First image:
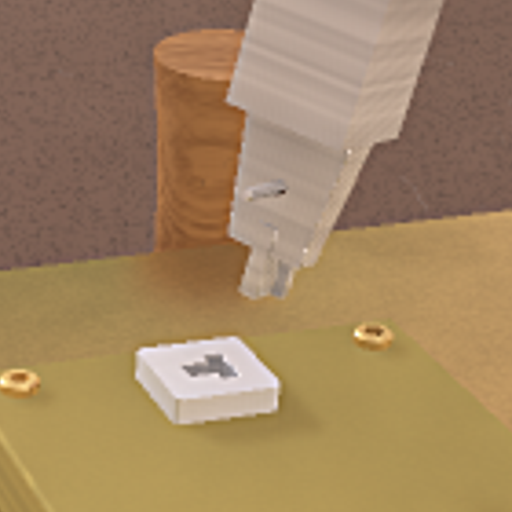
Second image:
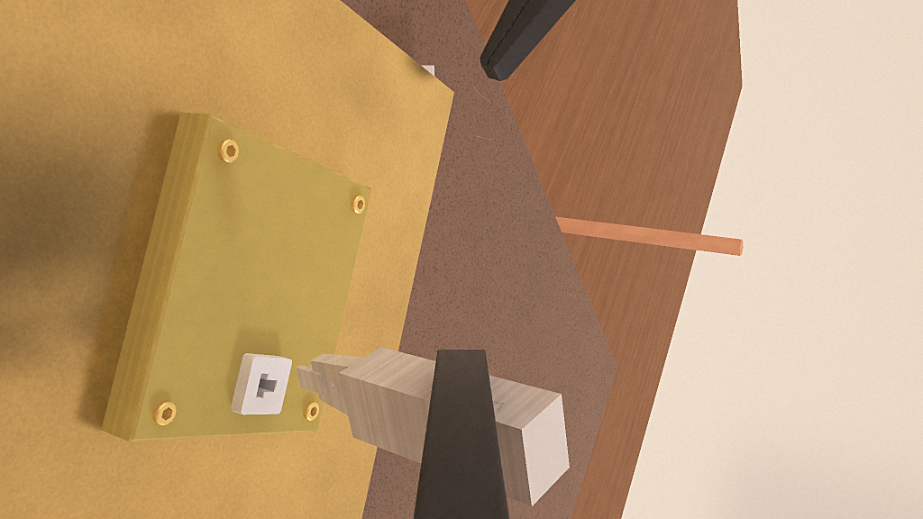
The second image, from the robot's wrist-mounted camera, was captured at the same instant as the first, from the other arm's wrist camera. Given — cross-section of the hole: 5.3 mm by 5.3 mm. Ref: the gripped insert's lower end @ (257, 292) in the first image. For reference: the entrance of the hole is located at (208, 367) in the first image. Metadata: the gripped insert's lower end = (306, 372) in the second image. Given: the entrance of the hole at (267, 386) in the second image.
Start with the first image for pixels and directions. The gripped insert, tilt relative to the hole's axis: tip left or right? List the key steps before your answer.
Tip at (257, 292)
20 mm back along its center line: (315, 105)
If it were straight, that would be at (282, 105)
The difference has a component of 33.3 px right
At about 10.13 px/mm, that's 33.3 / 10.13 = 3.3 mm
Its tail end leans asin(3.3 / 20) = 9° that way, so its tip points left
Answer: Left

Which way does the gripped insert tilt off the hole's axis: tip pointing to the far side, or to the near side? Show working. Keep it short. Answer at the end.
If it were straight, the gripped insert would be seen about 65° from end-on
It's seen about 70° from end-on
Its tail end leans 70 - 65 = 5° to the far side, so its tip points to the near side
Answer: Near side

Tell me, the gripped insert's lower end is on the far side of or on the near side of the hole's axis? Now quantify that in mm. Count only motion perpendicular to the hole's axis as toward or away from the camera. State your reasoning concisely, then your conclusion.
The first image: tip at (257, 292), hole at (208, 367)
The second image: tip at (306, 372), hole at (267, 386)
Let g be the gap along the axis, d the offset away from the first image's camera, and s the offset to the right in the first image
s ≈ 4.3 mm
In the first image it looks 8.2 mm out along the axis: 0.89 g + 0.45 d = 8.2
In the second image it looks -5.0 mm across the axis (down is positive): 0.96 d - 0.29 s = -5.0
Solving: g = 11.2 mm, d = -3.9 mm
Answer: 3.9 mm to the near side

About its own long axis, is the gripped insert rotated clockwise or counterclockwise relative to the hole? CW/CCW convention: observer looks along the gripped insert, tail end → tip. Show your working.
Across its tip, its midline runs from (240, 283) to (275, 300)
Matched to the hole, that would run from (248, 283) to (266, 301)
So it's rolled about 31° counterclockwise
Answer: Counterclockwise

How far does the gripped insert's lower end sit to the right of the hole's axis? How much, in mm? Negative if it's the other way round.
4.3

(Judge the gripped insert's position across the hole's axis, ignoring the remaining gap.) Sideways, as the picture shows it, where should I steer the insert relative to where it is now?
Further left

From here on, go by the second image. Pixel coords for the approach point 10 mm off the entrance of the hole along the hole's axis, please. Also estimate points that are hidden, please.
(302, 396)

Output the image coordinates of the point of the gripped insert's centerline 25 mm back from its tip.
(390, 399)

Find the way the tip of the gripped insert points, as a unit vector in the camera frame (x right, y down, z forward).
[-0.77, -0.11, 0.63]

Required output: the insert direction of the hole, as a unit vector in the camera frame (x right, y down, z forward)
[-0.87, -0.14, 0.48]

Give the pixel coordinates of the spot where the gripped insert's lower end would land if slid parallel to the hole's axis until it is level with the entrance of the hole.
(266, 360)

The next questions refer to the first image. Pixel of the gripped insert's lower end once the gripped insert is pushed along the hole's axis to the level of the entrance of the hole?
(244, 387)

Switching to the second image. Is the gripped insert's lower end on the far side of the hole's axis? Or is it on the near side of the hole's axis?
Near side

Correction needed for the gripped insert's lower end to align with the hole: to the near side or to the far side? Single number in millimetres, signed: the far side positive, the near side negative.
2.8
